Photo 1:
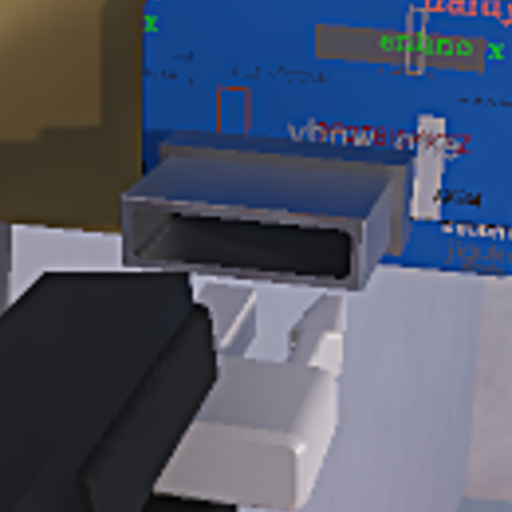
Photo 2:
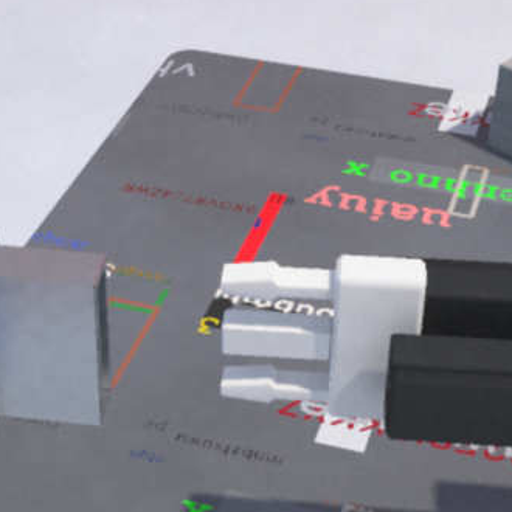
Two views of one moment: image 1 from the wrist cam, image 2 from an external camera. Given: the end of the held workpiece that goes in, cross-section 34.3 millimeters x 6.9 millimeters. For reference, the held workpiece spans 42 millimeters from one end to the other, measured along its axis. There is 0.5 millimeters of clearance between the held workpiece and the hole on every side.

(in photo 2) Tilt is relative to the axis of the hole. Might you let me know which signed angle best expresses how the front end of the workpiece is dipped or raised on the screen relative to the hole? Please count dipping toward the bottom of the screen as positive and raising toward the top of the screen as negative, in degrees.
+2°
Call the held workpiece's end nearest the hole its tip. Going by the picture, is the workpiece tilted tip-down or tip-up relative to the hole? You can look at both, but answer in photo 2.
tip-down
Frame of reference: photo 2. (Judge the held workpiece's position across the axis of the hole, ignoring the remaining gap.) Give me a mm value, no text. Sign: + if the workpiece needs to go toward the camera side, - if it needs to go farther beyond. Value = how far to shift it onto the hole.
-4
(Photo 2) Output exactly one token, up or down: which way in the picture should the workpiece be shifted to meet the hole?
down
